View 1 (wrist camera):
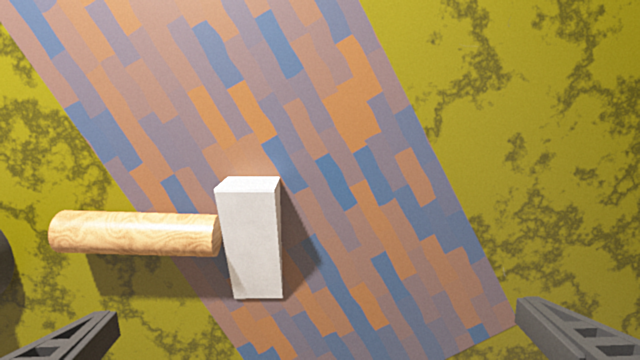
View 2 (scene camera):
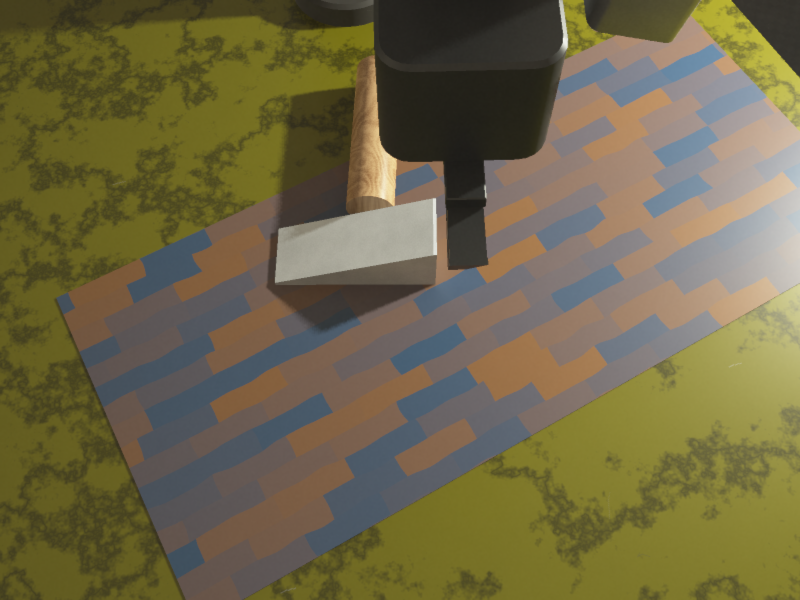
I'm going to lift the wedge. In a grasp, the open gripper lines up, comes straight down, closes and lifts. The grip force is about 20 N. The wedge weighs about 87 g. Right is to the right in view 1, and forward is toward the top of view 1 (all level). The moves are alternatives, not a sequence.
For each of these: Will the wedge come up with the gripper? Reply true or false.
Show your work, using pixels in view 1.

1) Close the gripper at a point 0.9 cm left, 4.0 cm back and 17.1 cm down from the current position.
Open fingertips: (233, 232) and (373, 228)
Their height above the table: 2.0 cm
Way in: a finger hits the wedge at (227, 231).
Answer: false

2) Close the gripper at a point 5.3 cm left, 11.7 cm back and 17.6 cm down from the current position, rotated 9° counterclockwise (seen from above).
Open fingertips: (187, 327) and (315, 305)
Their height above the table: 1.5 cm
Way in: clear.
Between the pads: nothing. They close 3.6 cm to the side of it.
Answer: false

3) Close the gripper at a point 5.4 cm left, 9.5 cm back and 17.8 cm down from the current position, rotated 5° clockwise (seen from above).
Open fingertips: (183, 288) and (315, 294)
Their height above the table: 1.3 cm
Way in: clear.
Between the pads: nothing. They close 0.4 cm short of it.
Answer: false
